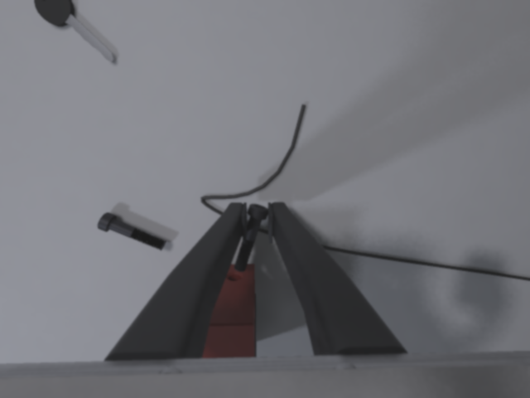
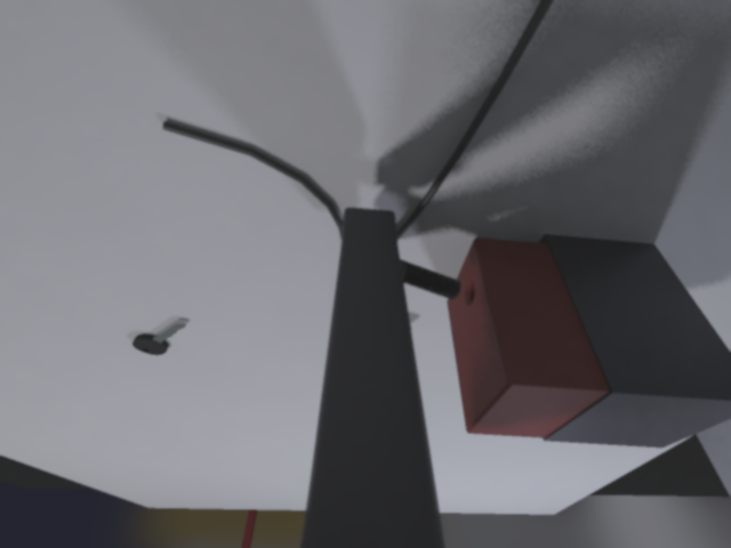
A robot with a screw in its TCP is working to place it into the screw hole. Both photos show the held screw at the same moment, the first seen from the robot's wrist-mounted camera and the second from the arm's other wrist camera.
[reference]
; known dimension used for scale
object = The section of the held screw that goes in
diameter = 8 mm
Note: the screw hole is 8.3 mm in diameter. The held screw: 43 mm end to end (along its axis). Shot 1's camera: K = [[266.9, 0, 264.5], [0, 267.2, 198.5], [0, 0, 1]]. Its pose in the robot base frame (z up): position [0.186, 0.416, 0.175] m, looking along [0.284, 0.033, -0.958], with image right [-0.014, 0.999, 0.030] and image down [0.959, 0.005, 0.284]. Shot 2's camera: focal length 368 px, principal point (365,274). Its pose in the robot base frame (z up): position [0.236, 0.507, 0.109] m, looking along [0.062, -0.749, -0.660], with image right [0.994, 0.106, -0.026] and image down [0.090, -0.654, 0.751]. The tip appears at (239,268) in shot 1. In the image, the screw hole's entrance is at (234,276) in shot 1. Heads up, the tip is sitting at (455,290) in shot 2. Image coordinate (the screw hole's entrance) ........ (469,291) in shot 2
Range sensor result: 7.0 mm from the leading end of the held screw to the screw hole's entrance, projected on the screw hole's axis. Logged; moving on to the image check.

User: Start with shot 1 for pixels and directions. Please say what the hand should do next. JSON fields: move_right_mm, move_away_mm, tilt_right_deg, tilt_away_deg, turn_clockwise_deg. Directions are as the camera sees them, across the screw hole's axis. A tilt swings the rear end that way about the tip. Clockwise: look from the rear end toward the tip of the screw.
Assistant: {"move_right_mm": -3.3, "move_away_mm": 3.0, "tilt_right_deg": -18, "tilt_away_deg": -1, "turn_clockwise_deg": 0}
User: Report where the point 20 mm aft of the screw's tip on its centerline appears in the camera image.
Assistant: (248,240)
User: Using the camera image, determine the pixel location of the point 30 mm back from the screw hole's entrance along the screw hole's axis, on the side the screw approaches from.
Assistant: (233,233)
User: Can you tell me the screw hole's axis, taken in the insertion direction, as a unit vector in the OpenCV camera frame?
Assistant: [0.00, 0.96, 0.28]
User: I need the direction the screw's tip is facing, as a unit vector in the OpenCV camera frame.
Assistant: [-0.30, 0.93, 0.21]
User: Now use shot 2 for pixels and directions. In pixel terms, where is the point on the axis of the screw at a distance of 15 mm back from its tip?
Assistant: (419,277)
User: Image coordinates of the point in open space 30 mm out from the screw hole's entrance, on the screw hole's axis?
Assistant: (391,285)
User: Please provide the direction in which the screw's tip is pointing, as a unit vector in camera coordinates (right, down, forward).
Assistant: [0.92, 0.32, 0.24]
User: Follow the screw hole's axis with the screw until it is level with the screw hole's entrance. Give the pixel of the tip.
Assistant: (474,291)
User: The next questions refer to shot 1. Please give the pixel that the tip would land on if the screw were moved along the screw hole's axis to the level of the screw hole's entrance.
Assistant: (239,278)
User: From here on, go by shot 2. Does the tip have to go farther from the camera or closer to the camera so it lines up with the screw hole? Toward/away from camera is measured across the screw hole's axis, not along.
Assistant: farther
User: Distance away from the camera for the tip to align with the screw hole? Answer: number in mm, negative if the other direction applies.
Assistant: 4.5
